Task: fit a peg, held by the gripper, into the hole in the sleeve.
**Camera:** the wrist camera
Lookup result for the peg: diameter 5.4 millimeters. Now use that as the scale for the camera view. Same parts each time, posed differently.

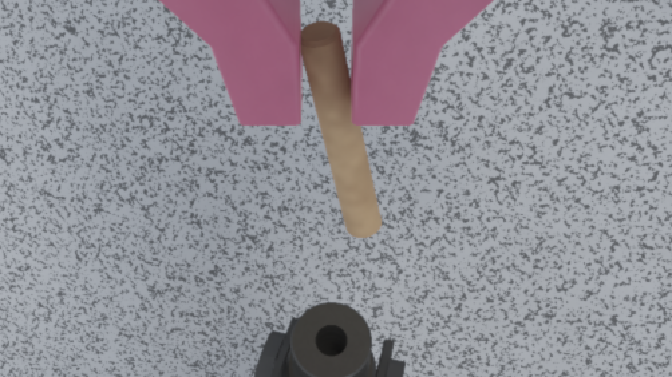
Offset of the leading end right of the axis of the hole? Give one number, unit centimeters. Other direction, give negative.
0.47
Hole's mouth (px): (331, 340)
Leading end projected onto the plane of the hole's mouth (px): (355, 340)

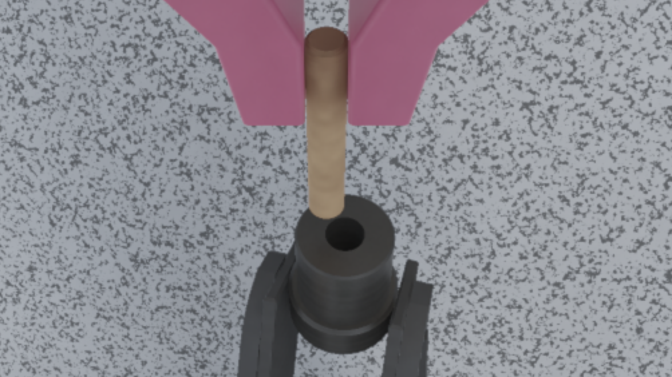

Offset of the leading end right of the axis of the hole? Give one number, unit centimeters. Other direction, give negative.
-0.30

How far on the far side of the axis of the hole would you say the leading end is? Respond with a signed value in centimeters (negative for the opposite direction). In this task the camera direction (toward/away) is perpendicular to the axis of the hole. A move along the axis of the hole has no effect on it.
0.08
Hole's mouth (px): (345, 233)
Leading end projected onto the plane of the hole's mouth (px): (326, 229)
